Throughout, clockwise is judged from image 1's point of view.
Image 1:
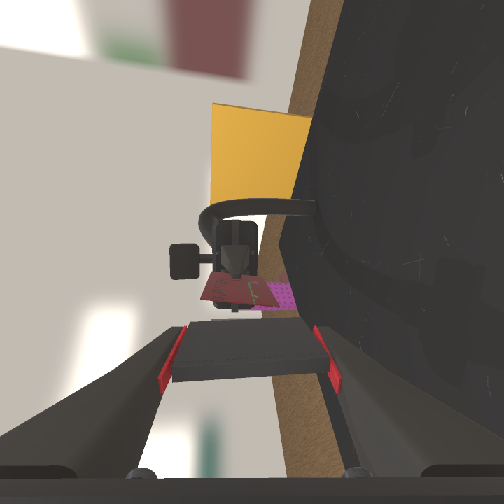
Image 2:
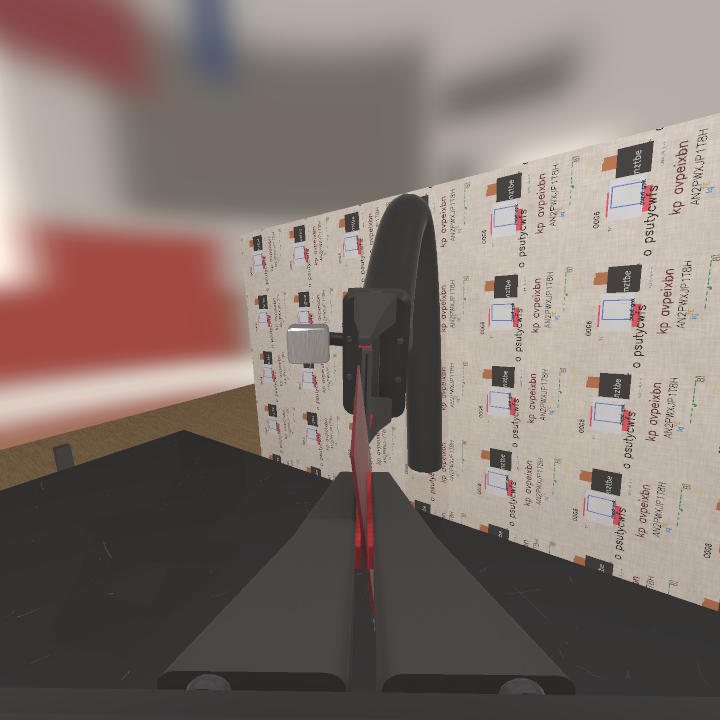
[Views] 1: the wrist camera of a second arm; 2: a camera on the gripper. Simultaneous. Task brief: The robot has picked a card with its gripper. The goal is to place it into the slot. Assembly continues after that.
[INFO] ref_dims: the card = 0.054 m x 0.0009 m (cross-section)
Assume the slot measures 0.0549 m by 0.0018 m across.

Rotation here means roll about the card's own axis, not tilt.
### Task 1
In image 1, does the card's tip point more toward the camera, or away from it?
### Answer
toward
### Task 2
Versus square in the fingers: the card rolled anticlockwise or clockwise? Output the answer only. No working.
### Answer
clockwise
